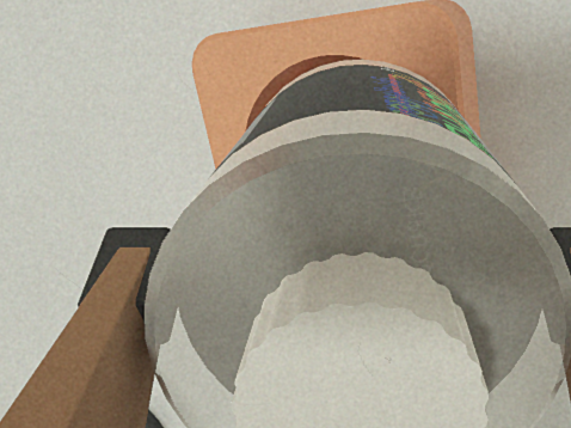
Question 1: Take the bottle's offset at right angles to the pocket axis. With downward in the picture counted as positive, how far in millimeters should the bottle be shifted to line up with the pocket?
+2.1 mm
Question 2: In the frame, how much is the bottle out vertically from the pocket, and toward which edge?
2.1 mm, toward the top edge
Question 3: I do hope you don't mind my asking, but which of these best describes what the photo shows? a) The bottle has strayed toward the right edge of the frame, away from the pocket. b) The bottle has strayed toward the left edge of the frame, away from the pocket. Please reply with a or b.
a
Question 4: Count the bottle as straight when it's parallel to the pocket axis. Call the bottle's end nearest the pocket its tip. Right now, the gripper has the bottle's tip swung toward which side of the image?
Left
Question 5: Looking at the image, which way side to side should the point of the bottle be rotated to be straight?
Right
